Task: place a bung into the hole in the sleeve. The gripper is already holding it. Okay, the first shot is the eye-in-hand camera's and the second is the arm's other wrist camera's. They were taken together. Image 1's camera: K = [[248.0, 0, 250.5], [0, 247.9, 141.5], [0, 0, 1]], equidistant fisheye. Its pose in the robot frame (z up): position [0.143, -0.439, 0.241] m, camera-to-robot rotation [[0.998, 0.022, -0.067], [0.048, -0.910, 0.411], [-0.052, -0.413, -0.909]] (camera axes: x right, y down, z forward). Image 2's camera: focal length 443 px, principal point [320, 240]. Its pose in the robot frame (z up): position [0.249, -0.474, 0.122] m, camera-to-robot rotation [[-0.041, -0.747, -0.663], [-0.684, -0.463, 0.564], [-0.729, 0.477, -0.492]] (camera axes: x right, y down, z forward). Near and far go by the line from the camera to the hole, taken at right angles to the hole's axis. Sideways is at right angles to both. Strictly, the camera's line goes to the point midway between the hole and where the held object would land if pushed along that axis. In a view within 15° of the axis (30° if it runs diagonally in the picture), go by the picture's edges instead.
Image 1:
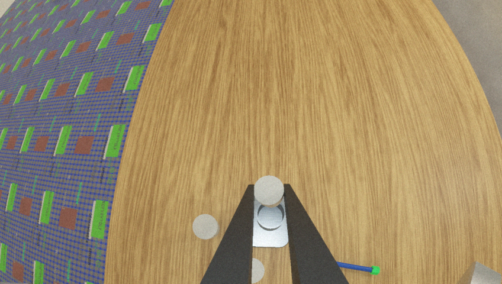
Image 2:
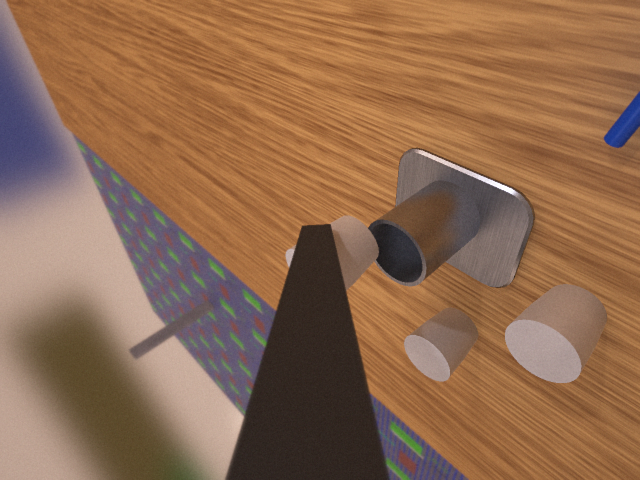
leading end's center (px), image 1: [271, 196]
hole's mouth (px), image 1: [270, 213]
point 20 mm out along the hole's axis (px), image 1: [271, 209]
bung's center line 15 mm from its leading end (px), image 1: [269, 192]
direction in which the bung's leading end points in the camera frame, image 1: [0.16, 0.42, 0.89]
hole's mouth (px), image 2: [394, 253]
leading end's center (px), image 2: [358, 238]
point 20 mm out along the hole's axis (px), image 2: [352, 285]
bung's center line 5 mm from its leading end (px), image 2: [348, 246]
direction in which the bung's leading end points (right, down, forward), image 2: [0.72, -0.55, 0.41]
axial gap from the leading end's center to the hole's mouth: 2.5 mm
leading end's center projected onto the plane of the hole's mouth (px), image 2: [363, 234]
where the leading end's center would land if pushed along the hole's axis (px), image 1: [271, 197]
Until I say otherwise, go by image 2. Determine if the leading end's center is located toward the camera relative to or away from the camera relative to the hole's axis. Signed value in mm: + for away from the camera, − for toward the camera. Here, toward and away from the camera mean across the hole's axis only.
8.2
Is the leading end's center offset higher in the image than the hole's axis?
yes
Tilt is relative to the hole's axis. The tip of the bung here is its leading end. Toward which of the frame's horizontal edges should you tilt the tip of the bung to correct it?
Toward the bottom edge
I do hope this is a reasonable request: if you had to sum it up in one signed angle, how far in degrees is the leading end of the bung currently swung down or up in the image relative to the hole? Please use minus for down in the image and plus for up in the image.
+3.4°
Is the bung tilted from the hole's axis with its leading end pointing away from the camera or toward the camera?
toward
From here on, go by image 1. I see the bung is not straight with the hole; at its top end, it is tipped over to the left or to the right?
It is tipped to the left.
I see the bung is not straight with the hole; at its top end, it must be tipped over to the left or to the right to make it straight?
It must be tipped to the right.
